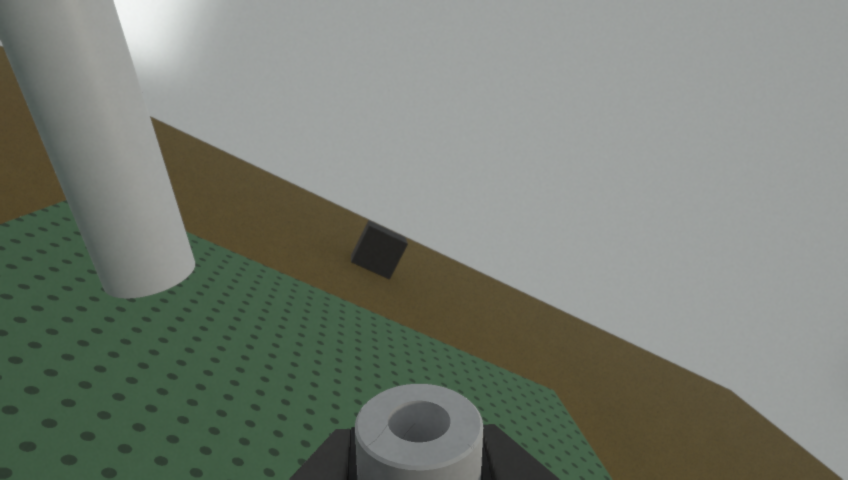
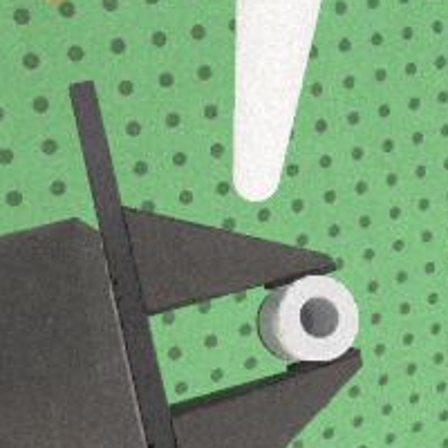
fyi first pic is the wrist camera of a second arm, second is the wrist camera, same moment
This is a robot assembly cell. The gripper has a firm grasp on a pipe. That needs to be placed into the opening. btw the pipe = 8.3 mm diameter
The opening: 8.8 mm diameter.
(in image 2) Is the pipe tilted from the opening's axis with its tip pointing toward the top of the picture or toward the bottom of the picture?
Down
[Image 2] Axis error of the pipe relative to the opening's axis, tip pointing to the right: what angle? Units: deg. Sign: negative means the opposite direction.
8
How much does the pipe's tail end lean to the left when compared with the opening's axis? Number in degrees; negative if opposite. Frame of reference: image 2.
8
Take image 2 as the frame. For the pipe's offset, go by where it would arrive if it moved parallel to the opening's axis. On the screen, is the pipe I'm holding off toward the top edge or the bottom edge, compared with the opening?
top
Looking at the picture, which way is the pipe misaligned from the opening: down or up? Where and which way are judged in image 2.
Up
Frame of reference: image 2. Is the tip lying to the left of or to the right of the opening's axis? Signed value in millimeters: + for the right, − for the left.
-19.2
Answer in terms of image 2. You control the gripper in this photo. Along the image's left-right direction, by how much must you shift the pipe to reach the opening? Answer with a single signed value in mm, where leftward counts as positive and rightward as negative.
-19.2 mm
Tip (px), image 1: (150, 273)
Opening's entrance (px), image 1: (419, 420)
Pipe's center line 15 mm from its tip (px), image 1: (96, 122)
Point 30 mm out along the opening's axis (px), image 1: (419, 217)
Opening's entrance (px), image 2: (319, 317)
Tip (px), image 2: (255, 178)
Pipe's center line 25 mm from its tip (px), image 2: (262, 130)
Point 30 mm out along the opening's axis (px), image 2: (365, 307)
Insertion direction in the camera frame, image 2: [-0.17, 0.30, 0.94]
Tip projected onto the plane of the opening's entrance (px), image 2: (231, 210)
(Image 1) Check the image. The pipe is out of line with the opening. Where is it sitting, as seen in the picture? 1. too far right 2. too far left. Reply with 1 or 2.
2
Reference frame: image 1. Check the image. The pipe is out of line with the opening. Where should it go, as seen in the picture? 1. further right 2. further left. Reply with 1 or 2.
1
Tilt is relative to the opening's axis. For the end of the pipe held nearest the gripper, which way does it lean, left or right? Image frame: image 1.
left
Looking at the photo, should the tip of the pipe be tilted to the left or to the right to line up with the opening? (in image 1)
To the left.
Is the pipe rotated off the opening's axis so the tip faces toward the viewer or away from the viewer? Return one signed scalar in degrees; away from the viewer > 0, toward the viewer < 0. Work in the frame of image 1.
7
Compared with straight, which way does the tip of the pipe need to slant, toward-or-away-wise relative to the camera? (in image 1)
Toward the camera
